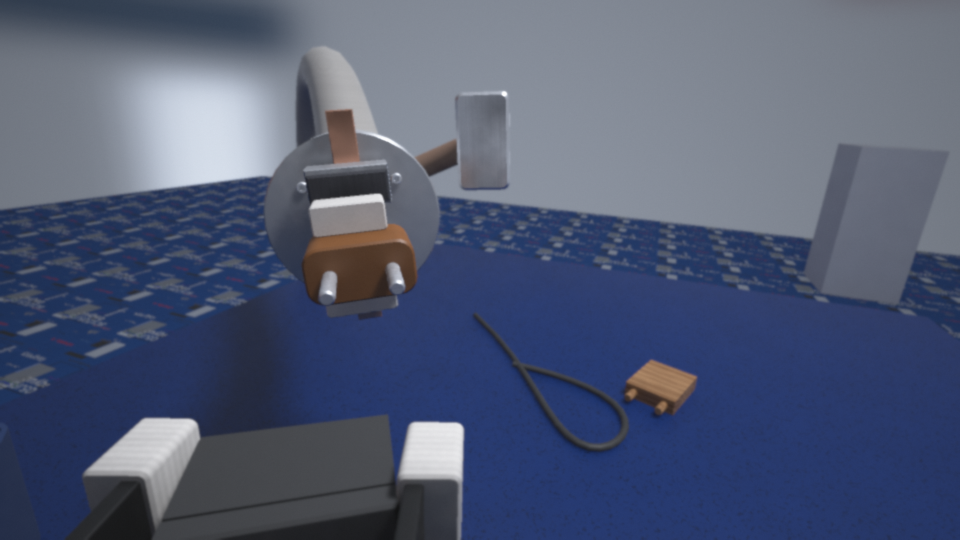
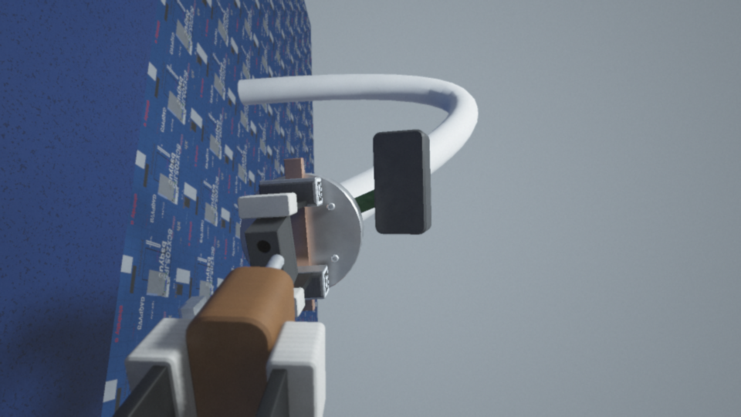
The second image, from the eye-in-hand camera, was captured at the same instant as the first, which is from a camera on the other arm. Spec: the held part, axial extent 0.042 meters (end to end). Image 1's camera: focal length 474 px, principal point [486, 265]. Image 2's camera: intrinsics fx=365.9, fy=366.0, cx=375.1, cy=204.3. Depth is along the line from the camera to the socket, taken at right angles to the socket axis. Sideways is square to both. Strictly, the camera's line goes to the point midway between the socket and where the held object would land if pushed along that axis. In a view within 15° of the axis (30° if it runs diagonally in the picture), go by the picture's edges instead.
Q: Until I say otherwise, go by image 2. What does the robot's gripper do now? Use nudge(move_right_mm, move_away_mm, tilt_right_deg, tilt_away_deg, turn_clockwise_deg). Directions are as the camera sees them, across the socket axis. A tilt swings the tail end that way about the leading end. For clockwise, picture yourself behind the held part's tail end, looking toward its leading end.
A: nudge(-7.7, 20.9, 0, 0, -6)
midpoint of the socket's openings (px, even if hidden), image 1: [301, 456]
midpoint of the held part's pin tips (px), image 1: [362, 293]
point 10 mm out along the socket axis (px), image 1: [306, 425]
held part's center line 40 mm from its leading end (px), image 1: [360, 254]
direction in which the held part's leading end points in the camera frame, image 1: [0.26, 0.29, -0.92]
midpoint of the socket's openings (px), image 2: [266, 266]
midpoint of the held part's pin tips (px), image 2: [279, 285]
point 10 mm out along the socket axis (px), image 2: [260, 277]
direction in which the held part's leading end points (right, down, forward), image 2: [0.00, -0.31, 0.95]
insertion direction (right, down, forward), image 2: [0.00, -0.31, 0.95]
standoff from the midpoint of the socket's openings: 41.6 mm
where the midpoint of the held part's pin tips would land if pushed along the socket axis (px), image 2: [302, 236]
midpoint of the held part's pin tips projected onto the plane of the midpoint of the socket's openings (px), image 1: [366, 368]
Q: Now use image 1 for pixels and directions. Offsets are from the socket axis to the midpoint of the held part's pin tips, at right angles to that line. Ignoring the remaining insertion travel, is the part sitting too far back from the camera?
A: No.
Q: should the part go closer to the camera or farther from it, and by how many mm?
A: farther from the camera, 19.3 mm
